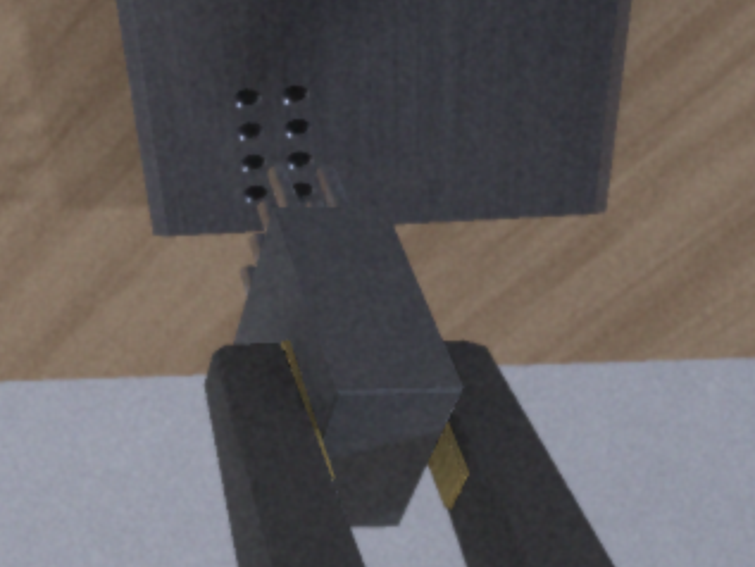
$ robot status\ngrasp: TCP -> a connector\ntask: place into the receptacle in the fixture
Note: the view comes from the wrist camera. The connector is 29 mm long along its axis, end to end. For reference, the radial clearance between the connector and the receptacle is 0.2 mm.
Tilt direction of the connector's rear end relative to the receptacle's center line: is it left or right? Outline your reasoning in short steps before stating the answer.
Leading end at (285, 222)
20 mm back along its center line: (341, 382)
If it were straight, that would be at (305, 384)
The difference has a component of 36.9 px right
At about 10.93 px/mm, that's 36.9 / 10.93 = 3.4 mm
Its rear end leans asin(3.4 / 20) = 10° that way, so its leading end points left
Final answer: Right

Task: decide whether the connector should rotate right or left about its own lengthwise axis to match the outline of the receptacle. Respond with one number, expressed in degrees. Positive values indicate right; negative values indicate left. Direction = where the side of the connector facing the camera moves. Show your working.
Across its leading end, its midline runs from (254, 223) to (317, 222)
Matched to the receptacle, that would run from (253, 228) to (318, 216)
So it's rolled about 15° right
Final answer: -15

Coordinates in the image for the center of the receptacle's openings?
(275, 146)

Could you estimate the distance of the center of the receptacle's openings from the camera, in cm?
16.5 cm

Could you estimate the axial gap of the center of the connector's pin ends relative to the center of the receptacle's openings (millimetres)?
11.3 mm

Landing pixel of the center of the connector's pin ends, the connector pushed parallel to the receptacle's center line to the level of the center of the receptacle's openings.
(276, 145)
